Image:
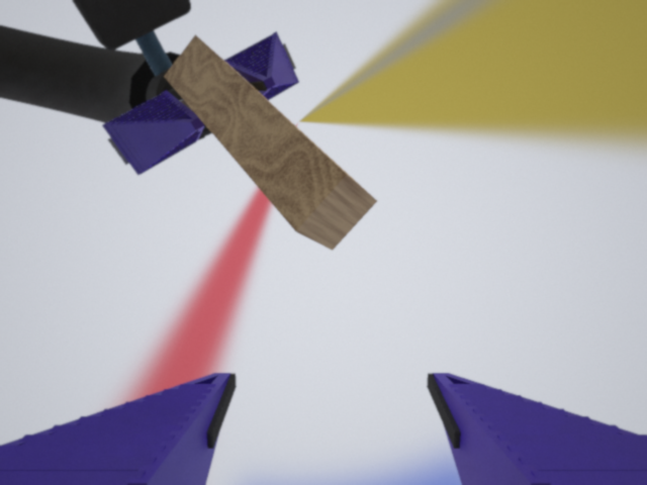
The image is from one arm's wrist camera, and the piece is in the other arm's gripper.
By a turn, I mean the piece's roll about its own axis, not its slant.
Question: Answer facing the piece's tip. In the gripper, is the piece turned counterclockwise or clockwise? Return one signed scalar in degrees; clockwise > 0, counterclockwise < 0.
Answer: -26
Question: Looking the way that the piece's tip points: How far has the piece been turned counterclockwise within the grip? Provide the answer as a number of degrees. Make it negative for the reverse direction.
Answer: -26
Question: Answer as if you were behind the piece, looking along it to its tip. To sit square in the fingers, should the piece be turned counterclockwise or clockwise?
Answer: Counterclockwise
